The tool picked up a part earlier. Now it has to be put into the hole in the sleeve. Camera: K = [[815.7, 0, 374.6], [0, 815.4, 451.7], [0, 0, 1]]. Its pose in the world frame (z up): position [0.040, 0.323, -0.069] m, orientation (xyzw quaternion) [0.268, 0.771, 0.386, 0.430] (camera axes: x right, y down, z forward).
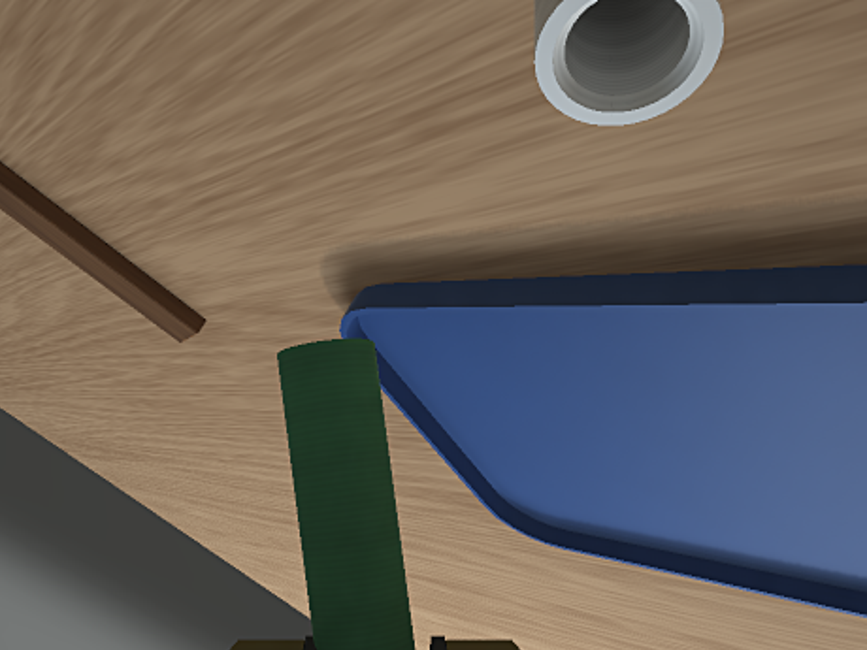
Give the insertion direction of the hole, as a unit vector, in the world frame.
[0.27, -0.28, -0.92]

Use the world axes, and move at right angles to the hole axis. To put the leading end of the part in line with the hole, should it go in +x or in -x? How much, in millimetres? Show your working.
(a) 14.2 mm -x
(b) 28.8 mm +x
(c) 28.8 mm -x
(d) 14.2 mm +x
Move right ≈ 26.4 mm, along [-0.57, 0.73, -0.38]
Move away from the camera ≈ -17.6 mm, along [0.78, 0.62, 0.04]
x: 26.4 × -0.57 + -17.6 × 0.78 = -28.8 mm
Answer: c

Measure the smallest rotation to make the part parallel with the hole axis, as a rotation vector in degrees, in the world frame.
[22, -11, 10]

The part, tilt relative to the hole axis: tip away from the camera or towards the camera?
towards

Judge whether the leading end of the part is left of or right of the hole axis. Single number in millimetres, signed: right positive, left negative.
-26.4

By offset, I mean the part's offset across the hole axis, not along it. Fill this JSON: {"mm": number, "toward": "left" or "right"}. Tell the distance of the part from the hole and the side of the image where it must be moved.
{"mm": 26.4, "toward": "right"}

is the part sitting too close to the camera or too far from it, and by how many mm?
too far from the camera, 17.6 mm

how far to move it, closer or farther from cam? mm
closer, 17.6 mm

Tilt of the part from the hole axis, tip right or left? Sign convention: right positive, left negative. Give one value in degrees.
-10

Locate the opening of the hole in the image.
(626, 53)

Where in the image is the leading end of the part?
(325, 349)

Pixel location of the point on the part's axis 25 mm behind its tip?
(358, 601)

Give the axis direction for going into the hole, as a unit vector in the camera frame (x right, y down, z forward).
[0.08, -0.89, 0.44]

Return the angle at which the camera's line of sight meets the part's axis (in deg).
80°

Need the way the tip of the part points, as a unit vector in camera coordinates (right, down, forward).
[-0.13, -0.99, 0.04]

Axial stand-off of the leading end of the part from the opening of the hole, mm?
20.2 mm

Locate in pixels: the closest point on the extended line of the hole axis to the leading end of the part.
(639, 232)

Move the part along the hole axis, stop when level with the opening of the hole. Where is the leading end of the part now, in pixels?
(346, 195)
